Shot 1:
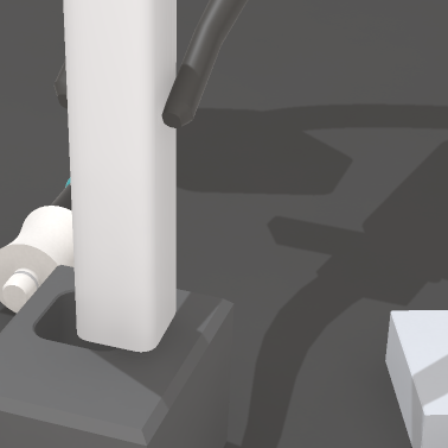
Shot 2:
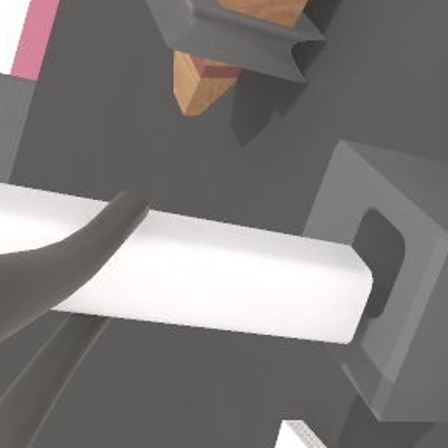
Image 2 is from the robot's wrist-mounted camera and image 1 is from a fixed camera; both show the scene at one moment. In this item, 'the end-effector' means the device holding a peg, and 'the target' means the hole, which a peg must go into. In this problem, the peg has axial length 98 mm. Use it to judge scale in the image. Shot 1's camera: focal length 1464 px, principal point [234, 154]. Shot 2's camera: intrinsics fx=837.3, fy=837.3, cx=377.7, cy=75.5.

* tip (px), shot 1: [126, 321]
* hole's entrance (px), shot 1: [90, 319]
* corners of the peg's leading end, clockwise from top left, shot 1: [103, 289], [180, 305], [151, 355], [71, 337]
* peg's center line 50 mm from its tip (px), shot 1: [122, 76]
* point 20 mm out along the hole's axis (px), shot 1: [90, 223]
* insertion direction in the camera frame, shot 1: [-0.04, 0.89, 0.45]
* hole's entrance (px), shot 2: [371, 261]
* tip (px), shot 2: [346, 293]
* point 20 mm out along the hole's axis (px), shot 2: [279, 249]
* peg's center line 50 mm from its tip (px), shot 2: [83, 254]
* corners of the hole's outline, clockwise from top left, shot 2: [366, 201], [409, 242], [375, 326], [336, 279]
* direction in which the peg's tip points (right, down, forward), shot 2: [0.85, 0.25, 0.46]
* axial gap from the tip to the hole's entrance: 2 mm
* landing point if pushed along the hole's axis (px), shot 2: [355, 294]
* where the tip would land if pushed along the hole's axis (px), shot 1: [126, 330]
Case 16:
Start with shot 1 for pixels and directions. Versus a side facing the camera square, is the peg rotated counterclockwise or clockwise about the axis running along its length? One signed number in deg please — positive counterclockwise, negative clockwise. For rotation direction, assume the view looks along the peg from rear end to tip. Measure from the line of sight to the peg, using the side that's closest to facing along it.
-21
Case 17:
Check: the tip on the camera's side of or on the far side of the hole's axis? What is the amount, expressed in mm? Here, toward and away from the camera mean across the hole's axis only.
camera's side, 4 mm
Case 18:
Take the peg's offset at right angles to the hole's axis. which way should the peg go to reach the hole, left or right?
left
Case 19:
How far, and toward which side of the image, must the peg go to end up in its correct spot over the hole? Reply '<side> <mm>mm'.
left 7mm
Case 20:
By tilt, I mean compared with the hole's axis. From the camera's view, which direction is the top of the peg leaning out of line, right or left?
Left
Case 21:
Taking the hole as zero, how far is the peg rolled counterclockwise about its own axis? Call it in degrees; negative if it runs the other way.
1
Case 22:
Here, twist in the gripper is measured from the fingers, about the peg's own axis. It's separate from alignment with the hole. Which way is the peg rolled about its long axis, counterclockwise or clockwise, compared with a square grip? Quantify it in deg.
counterclockwise, 1°
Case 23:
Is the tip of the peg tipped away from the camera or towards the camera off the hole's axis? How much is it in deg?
away, 4°
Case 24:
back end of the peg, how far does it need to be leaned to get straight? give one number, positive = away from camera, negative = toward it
+4°
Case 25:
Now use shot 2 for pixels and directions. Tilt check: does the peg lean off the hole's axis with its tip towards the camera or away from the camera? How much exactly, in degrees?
towards, 4°
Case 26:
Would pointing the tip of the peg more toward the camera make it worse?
Yes
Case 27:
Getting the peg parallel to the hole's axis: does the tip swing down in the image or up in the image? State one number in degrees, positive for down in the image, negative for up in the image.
-2
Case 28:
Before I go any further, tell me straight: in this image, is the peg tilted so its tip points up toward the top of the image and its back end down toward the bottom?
No
